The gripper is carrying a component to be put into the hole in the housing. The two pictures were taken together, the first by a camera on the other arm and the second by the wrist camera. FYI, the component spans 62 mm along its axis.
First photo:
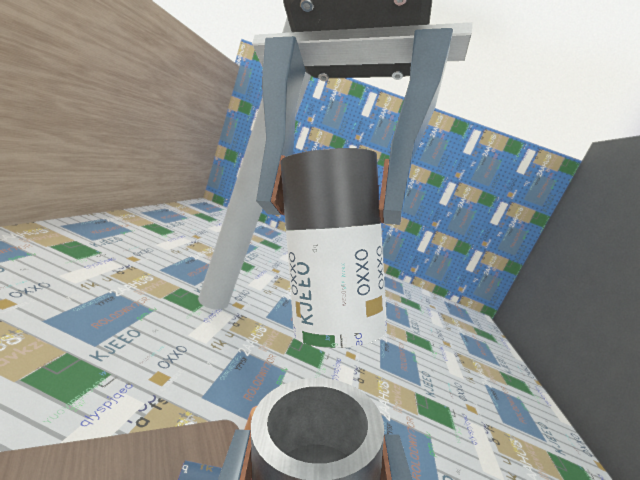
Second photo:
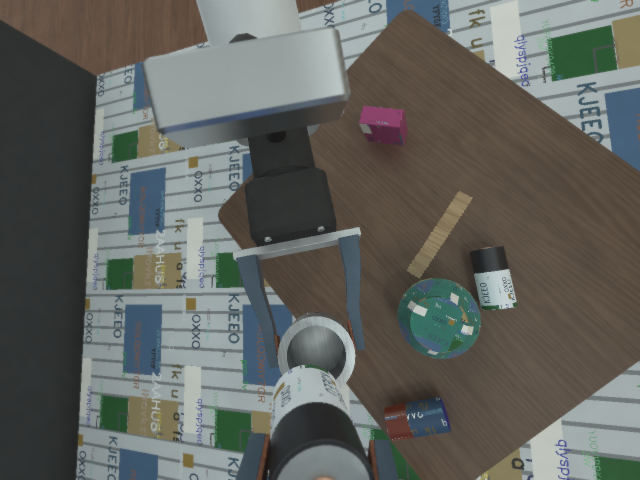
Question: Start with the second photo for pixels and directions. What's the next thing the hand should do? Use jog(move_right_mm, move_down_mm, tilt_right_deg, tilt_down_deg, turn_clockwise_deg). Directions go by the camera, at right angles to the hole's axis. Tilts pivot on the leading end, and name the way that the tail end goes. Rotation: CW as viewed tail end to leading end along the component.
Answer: jog(4.5, -14.4, -7, -8, 0)
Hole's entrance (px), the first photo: (317, 419)
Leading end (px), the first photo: (340, 330)
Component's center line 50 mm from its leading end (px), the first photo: (330, 189)
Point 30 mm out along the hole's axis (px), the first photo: (319, 338)
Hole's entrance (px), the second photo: (316, 355)
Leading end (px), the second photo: (306, 398)
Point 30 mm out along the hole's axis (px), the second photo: (315, 369)
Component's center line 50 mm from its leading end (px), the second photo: (318, 469)
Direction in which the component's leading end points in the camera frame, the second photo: [-0.12, 0.00, 0.99]
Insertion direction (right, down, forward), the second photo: [0.00, 0.13, 0.99]
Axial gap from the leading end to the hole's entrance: 2.59 cm
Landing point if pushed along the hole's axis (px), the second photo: (308, 382)
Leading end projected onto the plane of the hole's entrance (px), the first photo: (337, 393)
